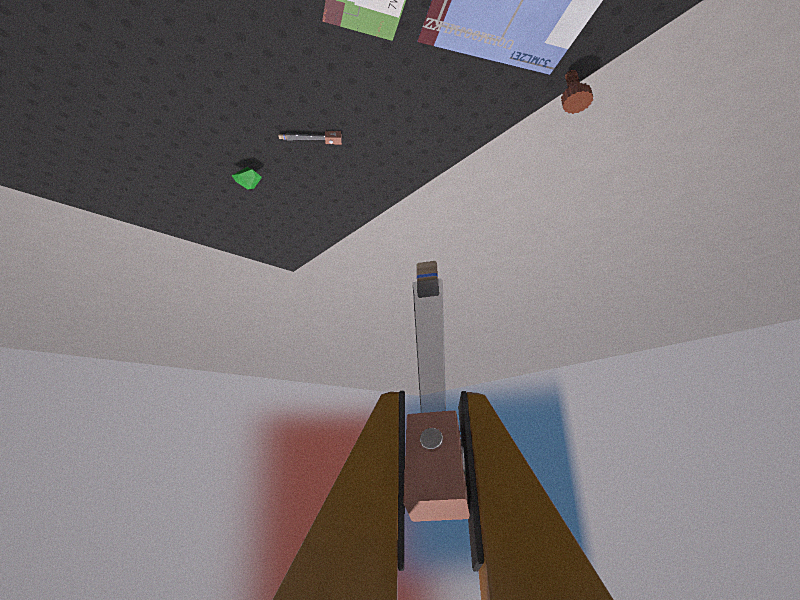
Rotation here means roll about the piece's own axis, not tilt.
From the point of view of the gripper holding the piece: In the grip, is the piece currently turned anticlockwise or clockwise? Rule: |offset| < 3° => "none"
Anticlockwise
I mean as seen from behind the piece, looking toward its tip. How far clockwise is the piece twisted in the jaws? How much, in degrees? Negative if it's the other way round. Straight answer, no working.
-10.4
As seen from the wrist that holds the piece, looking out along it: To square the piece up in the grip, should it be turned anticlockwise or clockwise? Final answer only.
Clockwise
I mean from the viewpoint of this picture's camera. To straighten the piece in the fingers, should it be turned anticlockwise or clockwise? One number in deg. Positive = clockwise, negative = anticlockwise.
10.4
